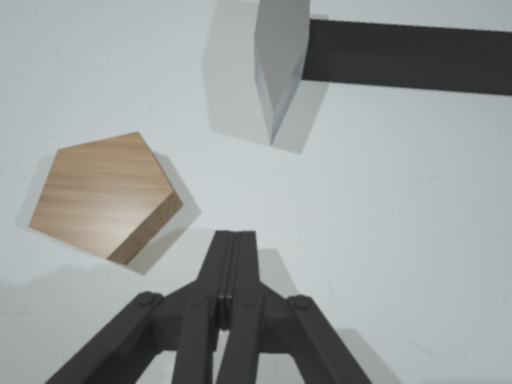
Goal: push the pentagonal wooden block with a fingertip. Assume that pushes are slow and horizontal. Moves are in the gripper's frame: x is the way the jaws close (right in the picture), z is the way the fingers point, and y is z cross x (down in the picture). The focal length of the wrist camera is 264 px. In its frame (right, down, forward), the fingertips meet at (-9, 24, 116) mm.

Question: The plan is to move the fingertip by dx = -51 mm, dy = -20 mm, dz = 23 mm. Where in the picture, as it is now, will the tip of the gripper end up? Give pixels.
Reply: (134, 180)

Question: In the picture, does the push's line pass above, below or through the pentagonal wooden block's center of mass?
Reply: Above it

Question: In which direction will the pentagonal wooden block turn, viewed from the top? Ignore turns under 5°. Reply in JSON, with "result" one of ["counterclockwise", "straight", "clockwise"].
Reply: {"result": "counterclockwise"}

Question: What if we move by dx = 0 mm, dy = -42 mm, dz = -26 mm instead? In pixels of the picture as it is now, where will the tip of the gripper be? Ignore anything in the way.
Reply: (224, 180)

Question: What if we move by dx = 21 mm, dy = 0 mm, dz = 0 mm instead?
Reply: (284, 246)
